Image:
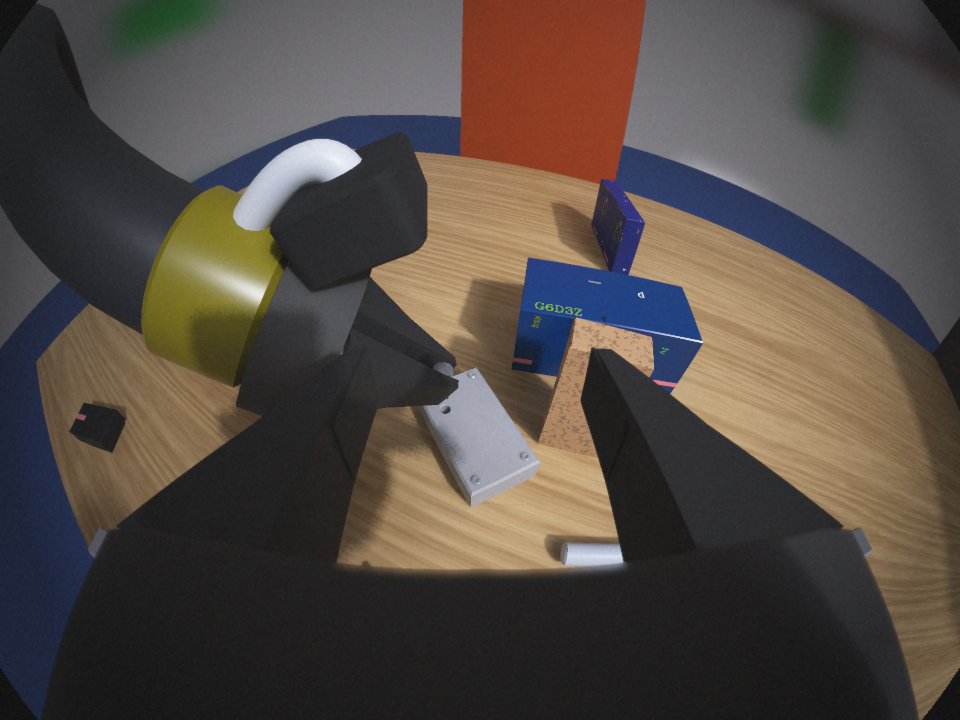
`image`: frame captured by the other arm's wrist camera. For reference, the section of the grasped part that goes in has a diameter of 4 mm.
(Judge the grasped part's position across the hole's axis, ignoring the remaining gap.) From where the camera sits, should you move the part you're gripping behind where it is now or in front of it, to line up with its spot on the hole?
In front
